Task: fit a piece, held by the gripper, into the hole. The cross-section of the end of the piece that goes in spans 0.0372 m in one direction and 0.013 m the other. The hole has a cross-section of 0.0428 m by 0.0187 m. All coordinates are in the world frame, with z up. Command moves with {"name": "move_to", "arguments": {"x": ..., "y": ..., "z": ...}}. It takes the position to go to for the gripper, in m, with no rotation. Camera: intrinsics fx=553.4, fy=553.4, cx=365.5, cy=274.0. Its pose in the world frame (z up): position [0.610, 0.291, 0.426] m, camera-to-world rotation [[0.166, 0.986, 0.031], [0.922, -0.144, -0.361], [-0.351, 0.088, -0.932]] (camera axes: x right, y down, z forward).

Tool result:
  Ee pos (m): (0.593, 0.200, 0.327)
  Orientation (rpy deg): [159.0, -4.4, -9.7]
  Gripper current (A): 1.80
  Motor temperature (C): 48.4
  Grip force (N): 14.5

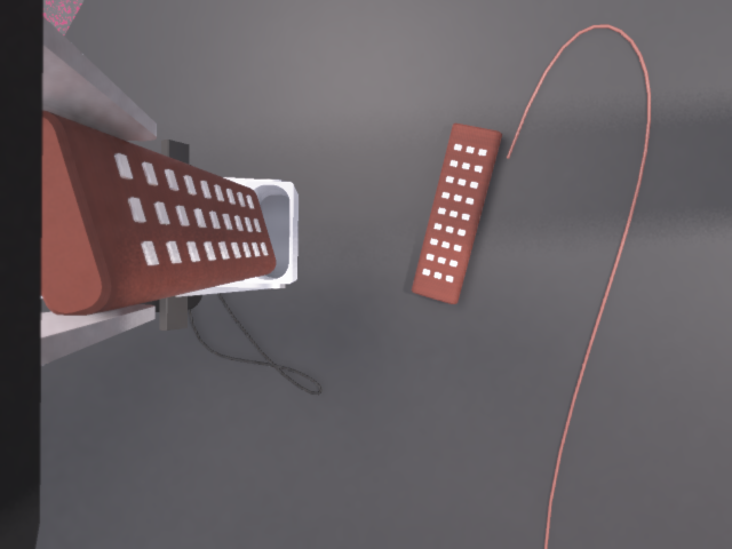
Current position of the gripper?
(0.593, 0.200, 0.327)
